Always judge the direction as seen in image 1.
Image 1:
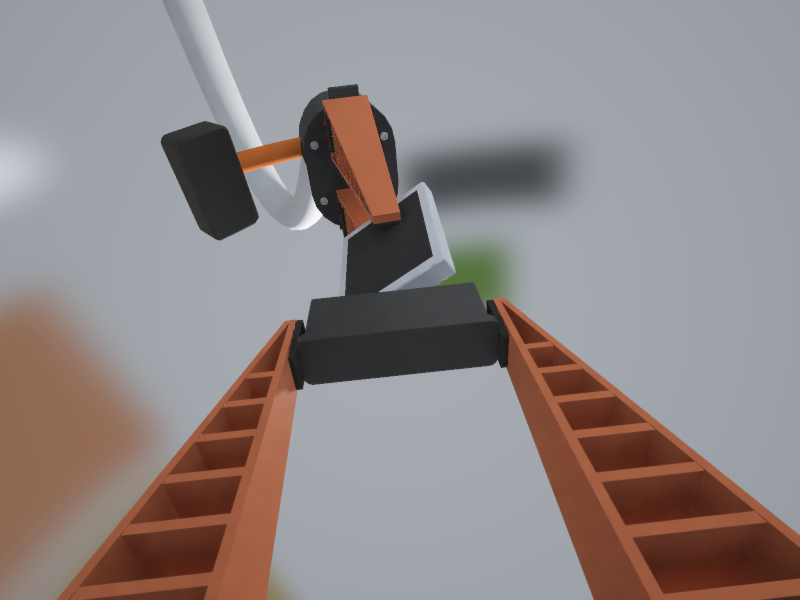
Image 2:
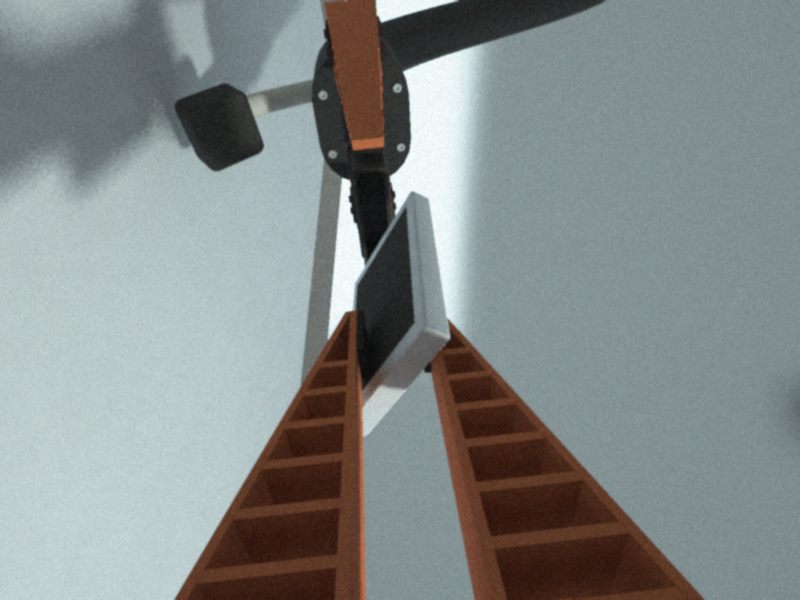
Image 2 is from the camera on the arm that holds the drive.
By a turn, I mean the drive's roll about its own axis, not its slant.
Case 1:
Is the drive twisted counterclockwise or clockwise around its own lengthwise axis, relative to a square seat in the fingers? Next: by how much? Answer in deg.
32.1 degrees counterclockwise
